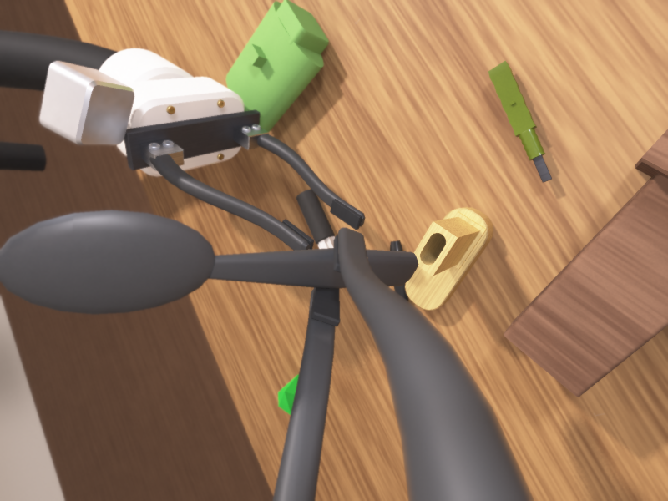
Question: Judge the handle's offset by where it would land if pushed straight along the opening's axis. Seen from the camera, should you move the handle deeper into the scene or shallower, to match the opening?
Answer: Deeper
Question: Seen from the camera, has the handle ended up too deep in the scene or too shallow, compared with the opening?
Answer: Too shallow
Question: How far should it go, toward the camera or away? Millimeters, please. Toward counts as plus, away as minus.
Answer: -3.2 mm
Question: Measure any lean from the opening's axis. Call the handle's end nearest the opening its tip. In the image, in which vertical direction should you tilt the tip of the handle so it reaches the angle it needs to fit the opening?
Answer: Up
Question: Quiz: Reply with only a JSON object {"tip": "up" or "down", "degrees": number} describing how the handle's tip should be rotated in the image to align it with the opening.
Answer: {"tip": "up", "degrees": 13}
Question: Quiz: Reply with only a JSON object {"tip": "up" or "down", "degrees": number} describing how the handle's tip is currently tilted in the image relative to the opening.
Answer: {"tip": "down", "degrees": 13}
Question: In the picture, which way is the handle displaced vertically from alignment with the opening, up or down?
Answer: Down
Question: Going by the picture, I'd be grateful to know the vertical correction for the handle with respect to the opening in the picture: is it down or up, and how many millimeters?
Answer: Up, 5.0 mm
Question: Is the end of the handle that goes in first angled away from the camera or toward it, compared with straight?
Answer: toward
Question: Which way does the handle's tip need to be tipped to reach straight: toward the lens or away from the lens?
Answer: Away from the lens, by 9°.
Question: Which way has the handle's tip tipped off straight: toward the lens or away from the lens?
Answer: Toward the lens, by 9°.
